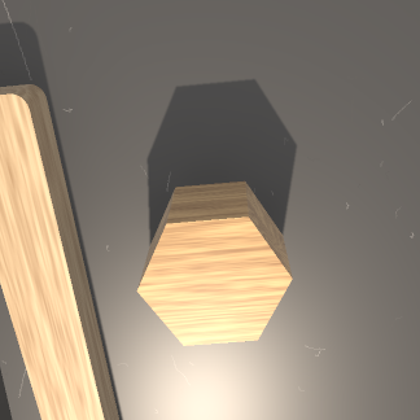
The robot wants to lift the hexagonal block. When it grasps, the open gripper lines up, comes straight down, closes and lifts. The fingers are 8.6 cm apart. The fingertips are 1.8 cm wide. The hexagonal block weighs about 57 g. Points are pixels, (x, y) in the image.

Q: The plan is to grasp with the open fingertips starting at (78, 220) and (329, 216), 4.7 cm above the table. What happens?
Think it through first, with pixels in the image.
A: Way in: clear.
Between the pads: nothing. They close 0.3 cm short of it.
Answer: The fingers miss it, and close on air.
